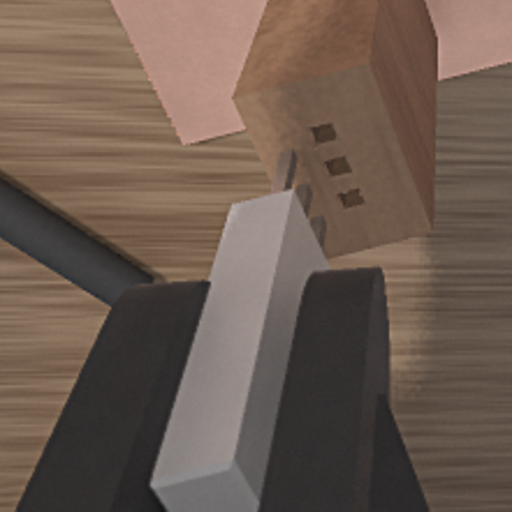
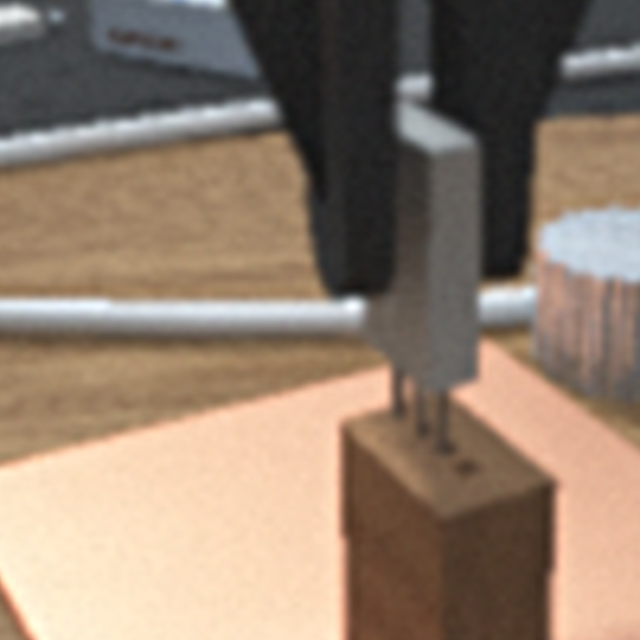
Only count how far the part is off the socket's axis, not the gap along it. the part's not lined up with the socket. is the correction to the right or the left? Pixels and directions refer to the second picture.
to the right

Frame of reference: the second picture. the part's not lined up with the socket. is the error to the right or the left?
to the left

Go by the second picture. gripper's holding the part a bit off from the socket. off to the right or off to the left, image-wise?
to the left

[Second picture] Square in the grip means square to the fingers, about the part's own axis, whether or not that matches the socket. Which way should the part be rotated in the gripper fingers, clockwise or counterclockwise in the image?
Clockwise

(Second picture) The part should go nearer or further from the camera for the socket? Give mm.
Further, 1 mm.

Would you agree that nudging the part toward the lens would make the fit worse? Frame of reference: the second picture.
Yes
